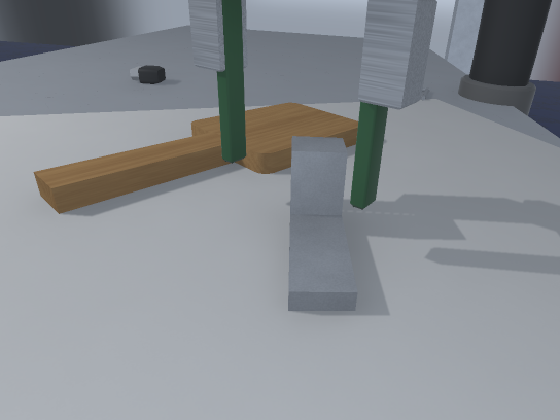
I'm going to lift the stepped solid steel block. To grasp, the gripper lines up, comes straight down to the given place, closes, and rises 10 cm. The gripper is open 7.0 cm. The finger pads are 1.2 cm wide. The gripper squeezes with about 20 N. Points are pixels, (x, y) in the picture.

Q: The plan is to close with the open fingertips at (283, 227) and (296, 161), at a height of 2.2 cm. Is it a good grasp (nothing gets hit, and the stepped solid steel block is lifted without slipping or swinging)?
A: Yes
